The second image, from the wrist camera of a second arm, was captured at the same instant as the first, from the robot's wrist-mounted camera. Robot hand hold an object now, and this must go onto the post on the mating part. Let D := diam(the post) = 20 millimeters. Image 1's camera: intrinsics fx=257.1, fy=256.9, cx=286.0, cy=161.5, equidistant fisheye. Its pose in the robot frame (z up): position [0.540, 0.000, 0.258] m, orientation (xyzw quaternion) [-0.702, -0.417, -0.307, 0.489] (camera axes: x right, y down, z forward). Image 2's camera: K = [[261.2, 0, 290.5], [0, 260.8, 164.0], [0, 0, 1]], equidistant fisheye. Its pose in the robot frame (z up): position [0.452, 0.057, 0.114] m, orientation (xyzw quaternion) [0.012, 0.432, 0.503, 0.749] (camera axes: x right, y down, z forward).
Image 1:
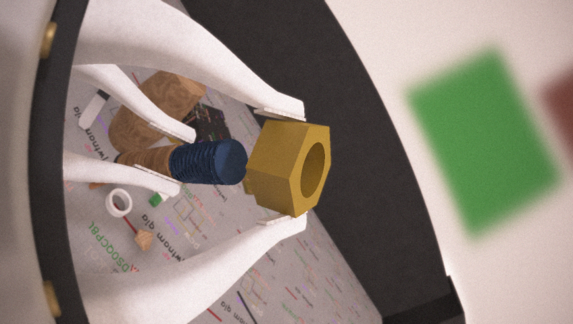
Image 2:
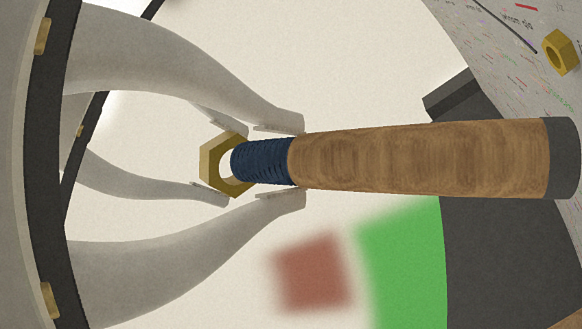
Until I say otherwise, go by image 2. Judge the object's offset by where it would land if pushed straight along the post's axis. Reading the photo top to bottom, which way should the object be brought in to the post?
Toward the top
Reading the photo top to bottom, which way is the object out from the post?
Toward the bottom
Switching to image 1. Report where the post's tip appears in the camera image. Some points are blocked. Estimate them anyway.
[233, 161]
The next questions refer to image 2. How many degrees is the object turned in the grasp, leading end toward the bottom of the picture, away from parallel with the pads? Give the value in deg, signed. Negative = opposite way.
+13.6
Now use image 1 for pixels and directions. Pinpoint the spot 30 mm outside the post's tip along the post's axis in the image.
[295, 159]
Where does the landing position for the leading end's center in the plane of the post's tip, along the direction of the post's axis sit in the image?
[244, 161]
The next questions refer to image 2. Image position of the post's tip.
[245, 162]
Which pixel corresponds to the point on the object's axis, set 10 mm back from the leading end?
[229, 163]
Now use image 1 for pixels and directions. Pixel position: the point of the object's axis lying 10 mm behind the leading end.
[296, 166]
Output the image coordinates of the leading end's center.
[274, 160]
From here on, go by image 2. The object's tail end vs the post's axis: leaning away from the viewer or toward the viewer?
away
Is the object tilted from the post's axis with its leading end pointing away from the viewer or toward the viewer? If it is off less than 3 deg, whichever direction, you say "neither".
toward
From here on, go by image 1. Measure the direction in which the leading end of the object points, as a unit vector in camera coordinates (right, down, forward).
[-0.86, -0.21, 0.46]
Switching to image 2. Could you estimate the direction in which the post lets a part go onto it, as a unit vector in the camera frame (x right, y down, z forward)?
[0.74, 0.00, -0.67]
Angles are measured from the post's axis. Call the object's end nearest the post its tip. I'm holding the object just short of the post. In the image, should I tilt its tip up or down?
Up
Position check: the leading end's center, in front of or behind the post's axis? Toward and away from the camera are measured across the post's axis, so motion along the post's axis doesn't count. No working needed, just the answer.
behind
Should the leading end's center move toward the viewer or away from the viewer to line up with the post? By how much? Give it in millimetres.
toward, 6.3 mm
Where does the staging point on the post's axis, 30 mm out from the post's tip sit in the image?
[213, 162]
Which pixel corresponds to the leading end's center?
[236, 166]
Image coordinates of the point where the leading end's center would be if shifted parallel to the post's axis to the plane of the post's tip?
[255, 166]
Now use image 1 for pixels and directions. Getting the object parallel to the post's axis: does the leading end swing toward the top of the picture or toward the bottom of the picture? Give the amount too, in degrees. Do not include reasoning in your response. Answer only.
down, 13.7 deg
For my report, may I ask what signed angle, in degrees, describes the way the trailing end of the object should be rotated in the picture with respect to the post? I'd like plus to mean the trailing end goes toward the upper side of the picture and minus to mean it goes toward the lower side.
+13.7°
